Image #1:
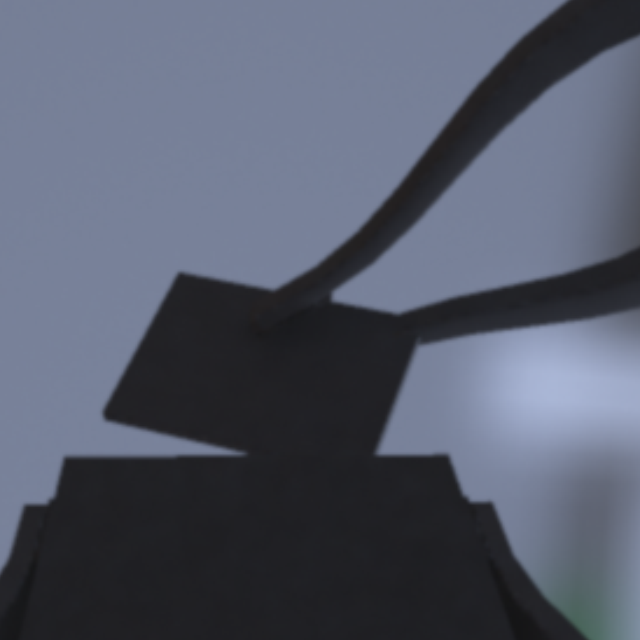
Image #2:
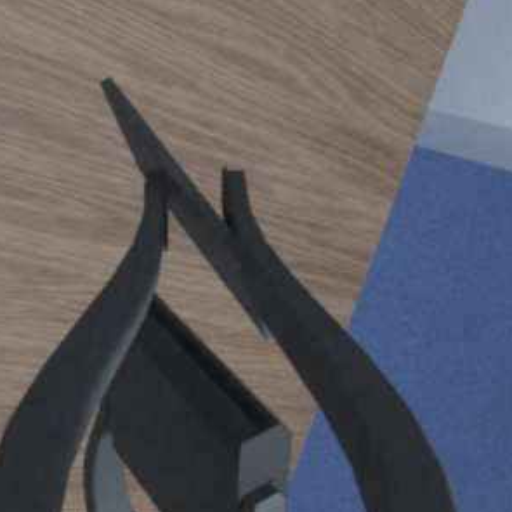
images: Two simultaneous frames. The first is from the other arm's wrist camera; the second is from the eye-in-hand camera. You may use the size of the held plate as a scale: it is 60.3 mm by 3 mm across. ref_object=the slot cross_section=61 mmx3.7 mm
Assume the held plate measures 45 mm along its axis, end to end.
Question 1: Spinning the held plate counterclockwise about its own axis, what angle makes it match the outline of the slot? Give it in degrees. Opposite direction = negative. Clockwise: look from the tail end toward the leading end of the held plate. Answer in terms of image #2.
2

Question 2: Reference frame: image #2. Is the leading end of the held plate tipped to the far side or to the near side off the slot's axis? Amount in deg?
Far side, 32 degrees

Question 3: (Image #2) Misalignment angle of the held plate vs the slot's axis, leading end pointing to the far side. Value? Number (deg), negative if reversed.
32

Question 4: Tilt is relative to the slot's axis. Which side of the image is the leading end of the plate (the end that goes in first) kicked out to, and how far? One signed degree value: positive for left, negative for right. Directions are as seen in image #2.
-8°

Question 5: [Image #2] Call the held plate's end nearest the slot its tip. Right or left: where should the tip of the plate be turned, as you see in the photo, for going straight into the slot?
left

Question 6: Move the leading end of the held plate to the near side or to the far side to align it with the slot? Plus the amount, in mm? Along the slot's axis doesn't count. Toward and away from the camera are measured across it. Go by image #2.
Near side, 7.4 mm

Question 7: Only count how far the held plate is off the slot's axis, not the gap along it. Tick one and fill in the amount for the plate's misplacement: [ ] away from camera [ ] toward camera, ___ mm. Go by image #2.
Away from camera, 7.4 mm

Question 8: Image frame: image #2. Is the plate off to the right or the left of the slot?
It's off to the right.

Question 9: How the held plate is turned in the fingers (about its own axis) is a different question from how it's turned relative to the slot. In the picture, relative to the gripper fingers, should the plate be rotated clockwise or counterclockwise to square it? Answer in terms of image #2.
It should be rotated clockwise.

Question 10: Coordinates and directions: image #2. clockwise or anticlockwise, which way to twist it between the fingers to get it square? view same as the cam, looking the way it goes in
clockwise
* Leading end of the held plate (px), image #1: (230, 446)
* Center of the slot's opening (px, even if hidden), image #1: (259, 498)
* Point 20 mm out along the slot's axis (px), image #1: (257, 447)
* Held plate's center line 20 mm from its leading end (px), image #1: (262, 377)
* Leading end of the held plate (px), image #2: (203, 247)
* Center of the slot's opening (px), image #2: (197, 354)
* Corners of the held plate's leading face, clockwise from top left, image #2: (139, 170), (147, 164), (276, 334), (267, 341)
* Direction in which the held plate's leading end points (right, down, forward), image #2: [0.16, 0.46, 0.87]
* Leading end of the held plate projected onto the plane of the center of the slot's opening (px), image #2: (203, 336)
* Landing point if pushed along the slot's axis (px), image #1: (231, 523)
